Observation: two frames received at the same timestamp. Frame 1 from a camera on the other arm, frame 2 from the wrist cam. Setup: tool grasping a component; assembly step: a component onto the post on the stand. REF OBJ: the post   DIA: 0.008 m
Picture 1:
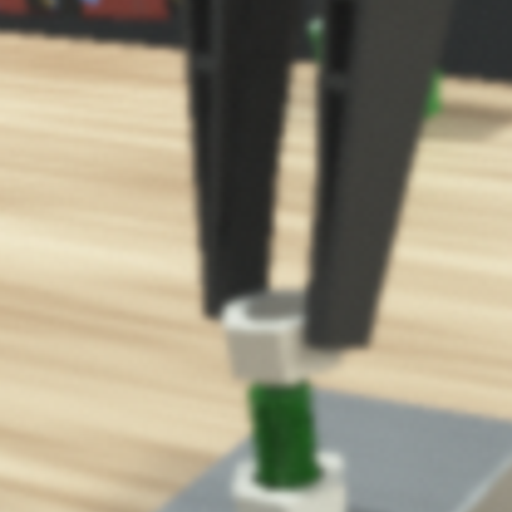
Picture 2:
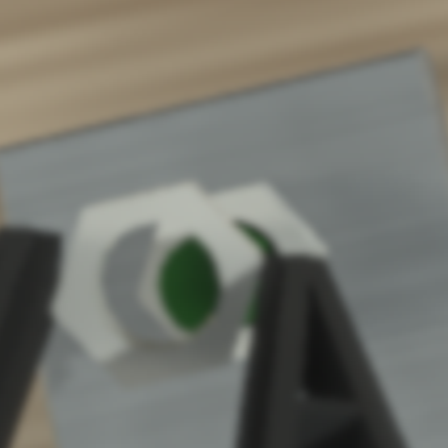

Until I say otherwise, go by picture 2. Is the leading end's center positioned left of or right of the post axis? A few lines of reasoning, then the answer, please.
Leading end at (163, 279), post at (209, 285)
Gap along the axis ≈ 4.2 mm
Pushed straight on, it lands at (171, 276)
Its miss has a component of 37.8 px left
Scale that way ≈ 13.63 px/mm
Offset = 37.8 / 13.63 = 2.8 mm
So: left

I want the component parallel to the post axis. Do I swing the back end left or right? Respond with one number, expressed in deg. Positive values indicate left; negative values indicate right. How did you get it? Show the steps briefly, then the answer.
Leading end at (163, 279)
10 mm back along its center line: (154, 290)
If it were straight, that would be at (141, 289)
The difference has a component of 13.3 px right
At about 14.8 px/mm, that's 13.3 / 14.8 = 0.9 mm
Its back end leans asin(0.9 / 10) = 5° that way, so its leading end points left
So: +5

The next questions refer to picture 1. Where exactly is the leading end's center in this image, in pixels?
(288, 362)

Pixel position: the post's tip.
(278, 387)

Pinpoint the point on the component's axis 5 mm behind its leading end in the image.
(281, 322)

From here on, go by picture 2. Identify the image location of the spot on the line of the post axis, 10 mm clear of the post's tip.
(190, 294)

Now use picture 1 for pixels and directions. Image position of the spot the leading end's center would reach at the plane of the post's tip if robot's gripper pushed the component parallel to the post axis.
(291, 394)

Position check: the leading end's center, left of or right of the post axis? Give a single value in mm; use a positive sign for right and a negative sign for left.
+1.4
